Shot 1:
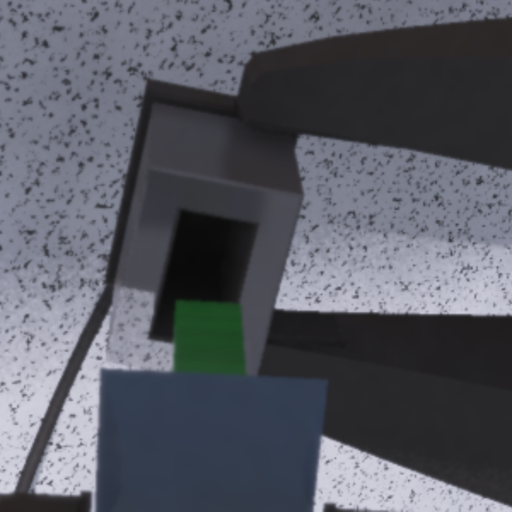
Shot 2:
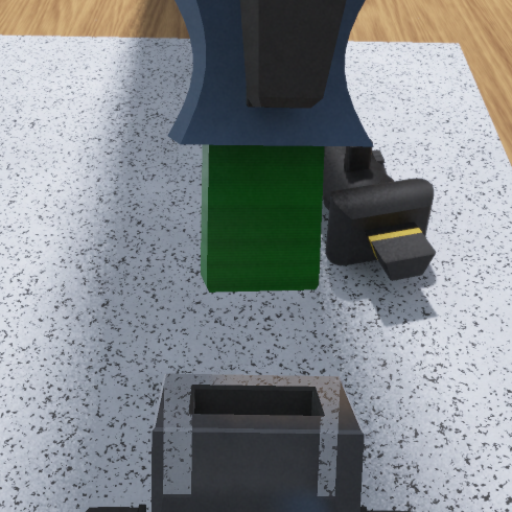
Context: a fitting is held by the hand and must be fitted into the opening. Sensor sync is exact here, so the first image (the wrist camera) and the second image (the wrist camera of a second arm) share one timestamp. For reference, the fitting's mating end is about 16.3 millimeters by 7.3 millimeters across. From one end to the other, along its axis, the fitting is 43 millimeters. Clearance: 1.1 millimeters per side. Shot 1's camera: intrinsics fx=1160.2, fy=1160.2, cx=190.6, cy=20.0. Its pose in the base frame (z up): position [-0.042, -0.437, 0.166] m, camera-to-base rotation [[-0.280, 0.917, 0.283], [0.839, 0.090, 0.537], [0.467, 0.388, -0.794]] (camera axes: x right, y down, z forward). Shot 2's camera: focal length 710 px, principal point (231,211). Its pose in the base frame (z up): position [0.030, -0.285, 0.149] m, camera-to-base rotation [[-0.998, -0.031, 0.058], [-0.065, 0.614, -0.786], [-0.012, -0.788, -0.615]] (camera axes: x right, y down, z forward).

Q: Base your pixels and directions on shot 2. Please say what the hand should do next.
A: Turn the fitting 9° clockwise, as seen from its rear end. Then guide it straight in.

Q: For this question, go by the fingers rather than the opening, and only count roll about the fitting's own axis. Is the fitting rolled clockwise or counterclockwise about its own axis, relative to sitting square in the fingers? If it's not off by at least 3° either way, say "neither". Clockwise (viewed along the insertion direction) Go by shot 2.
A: neither

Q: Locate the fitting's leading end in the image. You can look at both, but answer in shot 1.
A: (204,361)

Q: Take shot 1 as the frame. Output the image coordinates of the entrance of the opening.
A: (202,282)

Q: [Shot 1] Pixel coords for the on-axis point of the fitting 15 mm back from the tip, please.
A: (205,445)

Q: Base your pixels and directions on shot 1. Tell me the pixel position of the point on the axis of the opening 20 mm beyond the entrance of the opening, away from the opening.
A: (203,372)

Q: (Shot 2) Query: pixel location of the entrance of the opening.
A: (255,399)

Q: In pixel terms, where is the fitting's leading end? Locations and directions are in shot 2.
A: (258,284)

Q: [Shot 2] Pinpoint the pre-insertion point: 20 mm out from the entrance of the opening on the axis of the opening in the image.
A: (258,270)

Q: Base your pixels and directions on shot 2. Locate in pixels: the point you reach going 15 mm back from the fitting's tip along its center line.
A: (261,183)

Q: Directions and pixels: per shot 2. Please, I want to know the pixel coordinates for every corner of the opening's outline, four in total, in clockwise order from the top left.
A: (194,385), (312,387), (320,414), (192,412)

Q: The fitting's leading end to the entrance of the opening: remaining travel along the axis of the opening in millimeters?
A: 17.8 mm

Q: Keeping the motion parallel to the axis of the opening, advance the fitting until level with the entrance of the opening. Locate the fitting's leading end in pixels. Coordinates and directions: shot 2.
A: (255,399)

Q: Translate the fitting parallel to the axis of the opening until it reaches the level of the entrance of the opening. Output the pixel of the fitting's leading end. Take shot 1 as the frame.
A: (202,282)
